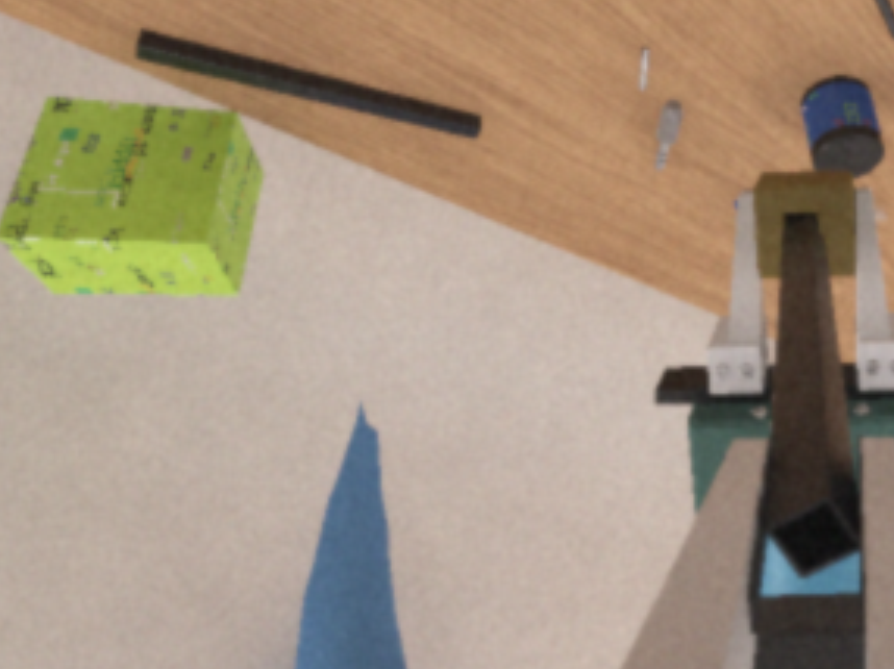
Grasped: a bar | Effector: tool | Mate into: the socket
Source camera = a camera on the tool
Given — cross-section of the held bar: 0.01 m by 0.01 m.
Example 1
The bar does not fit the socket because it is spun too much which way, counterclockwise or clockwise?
counterclockwise

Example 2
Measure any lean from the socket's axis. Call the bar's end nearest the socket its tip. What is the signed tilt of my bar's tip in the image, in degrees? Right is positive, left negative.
-2°

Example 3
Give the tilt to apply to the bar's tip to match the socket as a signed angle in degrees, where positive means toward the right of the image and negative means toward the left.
+2°

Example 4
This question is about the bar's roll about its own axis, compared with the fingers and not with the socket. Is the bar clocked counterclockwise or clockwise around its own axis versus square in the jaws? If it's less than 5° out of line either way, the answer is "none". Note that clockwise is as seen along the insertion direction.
counterclockwise

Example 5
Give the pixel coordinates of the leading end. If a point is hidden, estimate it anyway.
(804, 237)

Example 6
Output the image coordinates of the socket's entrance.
(801, 229)

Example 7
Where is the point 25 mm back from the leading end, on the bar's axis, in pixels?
(805, 264)

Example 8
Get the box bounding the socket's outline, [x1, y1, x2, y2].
[783, 212, 818, 246]

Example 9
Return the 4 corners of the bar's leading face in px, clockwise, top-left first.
(781, 231), (810, 215), (826, 243), (798, 258)

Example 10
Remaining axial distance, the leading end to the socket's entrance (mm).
Hard to tell at this size: roughly 0 to 11 mm. A closer look would help.

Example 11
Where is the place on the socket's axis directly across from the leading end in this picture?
(800, 232)

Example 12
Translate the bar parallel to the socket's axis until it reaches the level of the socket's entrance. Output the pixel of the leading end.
(804, 233)

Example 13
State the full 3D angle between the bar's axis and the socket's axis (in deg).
2
